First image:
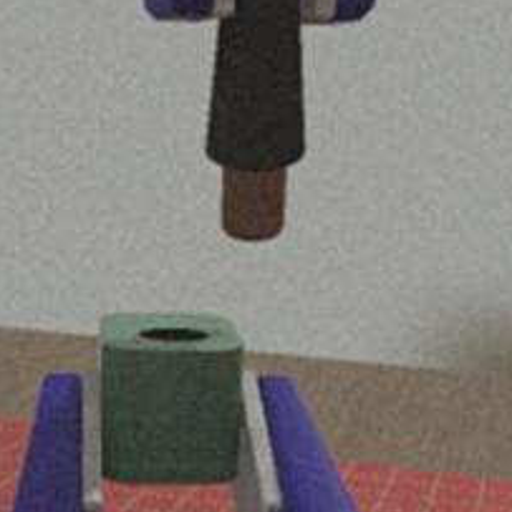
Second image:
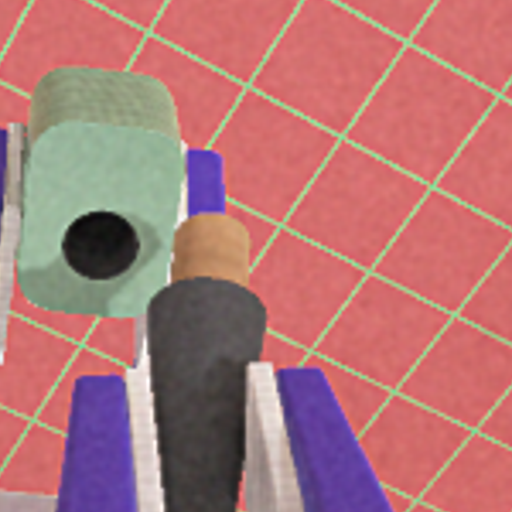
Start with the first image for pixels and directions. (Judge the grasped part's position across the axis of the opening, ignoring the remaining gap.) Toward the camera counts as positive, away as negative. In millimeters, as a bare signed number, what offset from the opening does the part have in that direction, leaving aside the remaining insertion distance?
-9
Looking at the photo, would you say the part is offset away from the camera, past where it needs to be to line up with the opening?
Yes
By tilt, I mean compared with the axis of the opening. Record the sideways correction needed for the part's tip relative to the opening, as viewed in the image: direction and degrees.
Left, 2°
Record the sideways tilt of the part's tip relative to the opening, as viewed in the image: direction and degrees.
Right, 2°
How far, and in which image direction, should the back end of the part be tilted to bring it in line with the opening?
2° to the right
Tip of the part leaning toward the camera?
No
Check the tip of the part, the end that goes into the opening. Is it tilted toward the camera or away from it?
Away from it
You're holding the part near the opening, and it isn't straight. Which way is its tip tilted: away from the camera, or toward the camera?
away
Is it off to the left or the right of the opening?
right
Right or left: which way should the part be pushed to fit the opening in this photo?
It should be pushed to the left.
